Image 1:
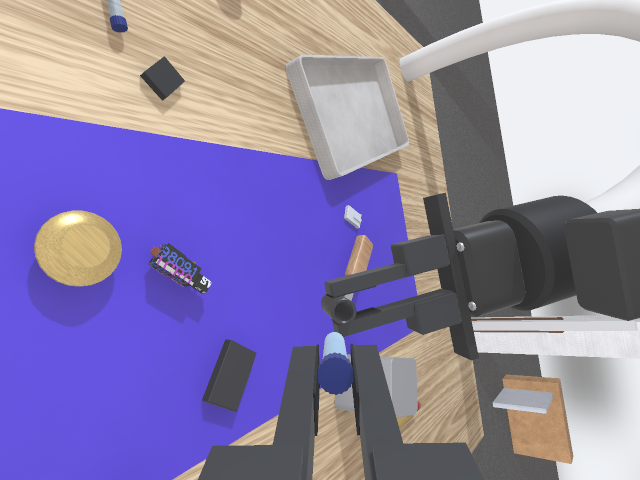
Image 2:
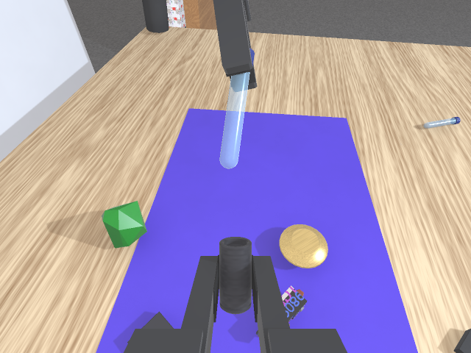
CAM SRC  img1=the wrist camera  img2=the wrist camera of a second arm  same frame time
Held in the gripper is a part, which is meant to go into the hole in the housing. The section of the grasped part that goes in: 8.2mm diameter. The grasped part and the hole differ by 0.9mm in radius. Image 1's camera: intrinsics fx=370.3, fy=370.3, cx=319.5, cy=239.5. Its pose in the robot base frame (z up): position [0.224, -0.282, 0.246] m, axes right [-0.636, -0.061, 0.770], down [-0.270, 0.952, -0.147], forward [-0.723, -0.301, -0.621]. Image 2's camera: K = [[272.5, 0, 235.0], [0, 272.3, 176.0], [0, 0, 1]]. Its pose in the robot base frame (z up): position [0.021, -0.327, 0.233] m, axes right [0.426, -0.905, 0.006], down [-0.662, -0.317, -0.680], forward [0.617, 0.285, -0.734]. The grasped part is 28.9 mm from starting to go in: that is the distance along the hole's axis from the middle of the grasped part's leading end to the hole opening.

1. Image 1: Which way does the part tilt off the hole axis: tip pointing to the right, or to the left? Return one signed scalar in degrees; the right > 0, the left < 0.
+13
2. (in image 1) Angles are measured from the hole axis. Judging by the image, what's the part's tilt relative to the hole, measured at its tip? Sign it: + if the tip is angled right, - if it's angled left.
13°
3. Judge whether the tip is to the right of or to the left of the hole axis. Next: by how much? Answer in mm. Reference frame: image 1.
left, 11.7 mm
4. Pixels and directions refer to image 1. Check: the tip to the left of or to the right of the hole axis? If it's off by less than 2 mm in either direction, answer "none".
left
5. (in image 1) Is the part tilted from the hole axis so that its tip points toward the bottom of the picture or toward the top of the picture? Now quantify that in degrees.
down, 5°
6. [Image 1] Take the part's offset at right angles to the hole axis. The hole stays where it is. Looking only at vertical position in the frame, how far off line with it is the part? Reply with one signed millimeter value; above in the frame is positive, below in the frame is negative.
-6.1 mm
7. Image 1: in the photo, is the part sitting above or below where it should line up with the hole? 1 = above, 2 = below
2
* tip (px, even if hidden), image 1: (334, 340)
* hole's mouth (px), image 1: (344, 311)
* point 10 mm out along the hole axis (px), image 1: (349, 315)
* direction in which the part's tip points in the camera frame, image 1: [0.03, 0.09, 1.00]
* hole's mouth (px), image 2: (235, 241)
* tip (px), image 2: (227, 168)
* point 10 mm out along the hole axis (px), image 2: (235, 217)
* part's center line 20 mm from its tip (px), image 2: (233, 124)
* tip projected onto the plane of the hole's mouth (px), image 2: (227, 231)
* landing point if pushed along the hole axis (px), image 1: (321, 325)
